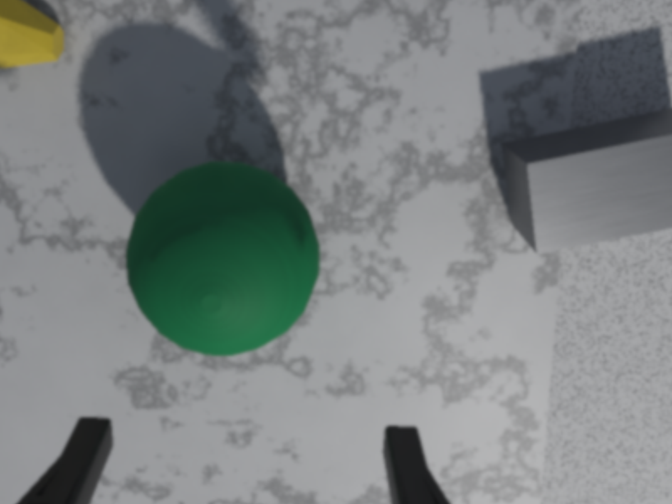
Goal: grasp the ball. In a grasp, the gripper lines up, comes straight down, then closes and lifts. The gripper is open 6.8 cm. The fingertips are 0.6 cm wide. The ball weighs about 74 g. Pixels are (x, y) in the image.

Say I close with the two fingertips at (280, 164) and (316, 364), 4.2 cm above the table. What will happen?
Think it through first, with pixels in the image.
Way in: clear.
The fingers overlap it by 1.1 cm from their tips.
They meet a corner or a slope.
That's too steep for friction to hold.
Answer: It slips out as the fingers close.
